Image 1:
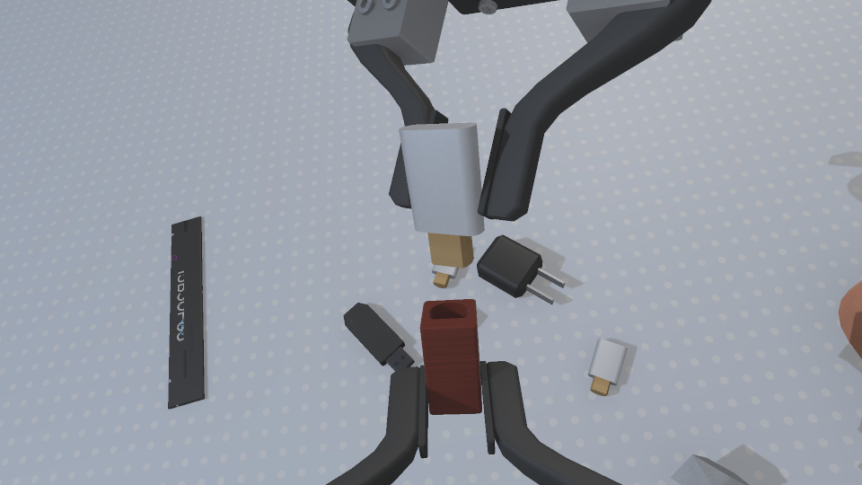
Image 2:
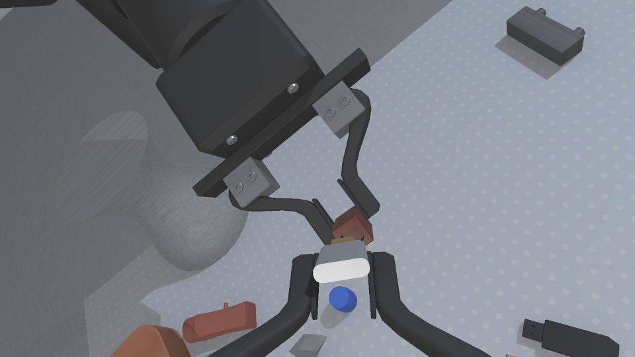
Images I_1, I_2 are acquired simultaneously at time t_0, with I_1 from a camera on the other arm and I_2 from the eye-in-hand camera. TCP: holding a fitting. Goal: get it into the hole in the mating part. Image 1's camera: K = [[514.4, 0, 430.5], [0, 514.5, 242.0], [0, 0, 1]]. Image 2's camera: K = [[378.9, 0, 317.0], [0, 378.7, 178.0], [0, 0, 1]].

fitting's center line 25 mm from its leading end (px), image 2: [341, 266]

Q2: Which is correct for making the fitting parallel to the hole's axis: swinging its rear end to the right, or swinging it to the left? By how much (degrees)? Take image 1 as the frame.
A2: right, 2°
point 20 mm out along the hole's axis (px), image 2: [350, 251]
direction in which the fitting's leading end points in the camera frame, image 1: [0.12, 0.92, 0.38]
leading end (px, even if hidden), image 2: [343, 244]
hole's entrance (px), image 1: [448, 312]
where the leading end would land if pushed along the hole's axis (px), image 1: [457, 316]
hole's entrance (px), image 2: [352, 236]

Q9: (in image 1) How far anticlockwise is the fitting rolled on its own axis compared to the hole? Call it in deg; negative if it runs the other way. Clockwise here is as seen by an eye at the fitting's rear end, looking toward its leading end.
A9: -26

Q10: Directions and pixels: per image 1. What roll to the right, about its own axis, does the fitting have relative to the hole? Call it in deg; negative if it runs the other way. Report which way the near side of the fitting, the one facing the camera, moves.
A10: -26

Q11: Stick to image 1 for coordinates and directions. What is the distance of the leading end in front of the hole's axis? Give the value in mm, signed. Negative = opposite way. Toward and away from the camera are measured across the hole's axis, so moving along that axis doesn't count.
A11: +2.1

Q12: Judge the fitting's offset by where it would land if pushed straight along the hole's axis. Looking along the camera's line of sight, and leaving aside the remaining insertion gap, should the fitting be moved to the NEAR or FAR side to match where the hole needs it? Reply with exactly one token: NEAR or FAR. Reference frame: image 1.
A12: FAR
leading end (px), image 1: [452, 261]
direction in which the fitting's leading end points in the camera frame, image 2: [0.09, -0.08, 0.99]
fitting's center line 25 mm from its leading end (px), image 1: [439, 145]
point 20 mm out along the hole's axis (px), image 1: [441, 230]
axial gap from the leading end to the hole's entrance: 13.6 mm
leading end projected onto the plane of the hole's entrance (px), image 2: [345, 235]

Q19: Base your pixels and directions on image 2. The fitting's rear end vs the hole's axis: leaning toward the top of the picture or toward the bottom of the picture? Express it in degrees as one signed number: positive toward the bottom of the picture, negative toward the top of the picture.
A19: -1

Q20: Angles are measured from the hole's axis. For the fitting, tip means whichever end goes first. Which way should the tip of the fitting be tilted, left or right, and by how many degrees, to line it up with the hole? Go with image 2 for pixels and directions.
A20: Right, 2 degrees

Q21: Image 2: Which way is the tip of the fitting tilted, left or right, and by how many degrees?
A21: Left, 2 degrees
